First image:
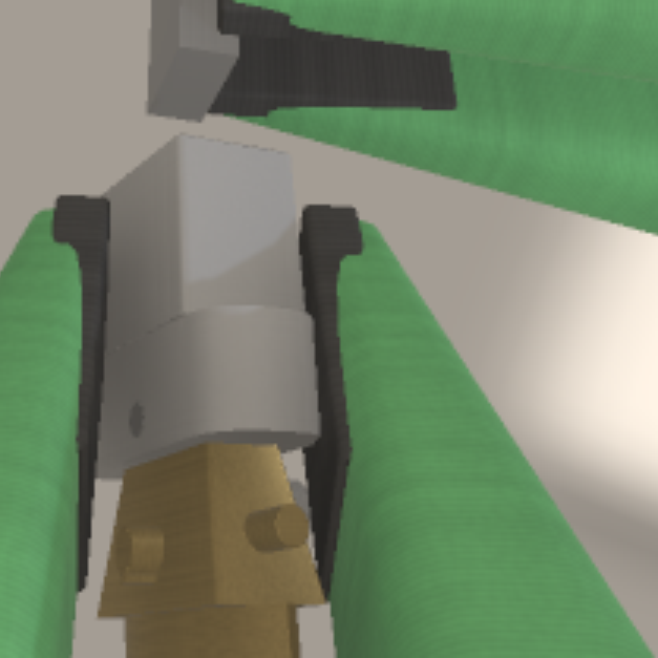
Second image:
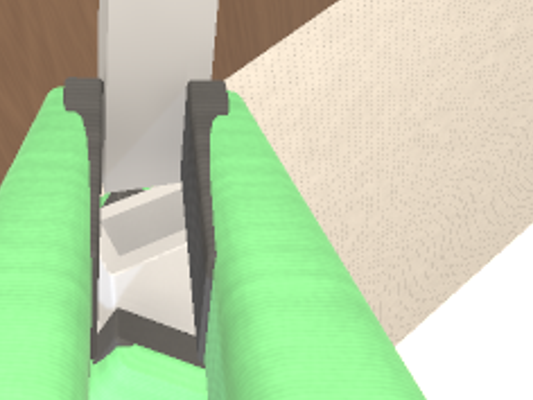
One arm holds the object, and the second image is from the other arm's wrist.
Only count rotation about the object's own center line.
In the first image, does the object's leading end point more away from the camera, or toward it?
Away

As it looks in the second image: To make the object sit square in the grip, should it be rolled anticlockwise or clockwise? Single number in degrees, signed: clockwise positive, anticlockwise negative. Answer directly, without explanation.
25

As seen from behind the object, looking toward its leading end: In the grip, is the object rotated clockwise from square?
Yes
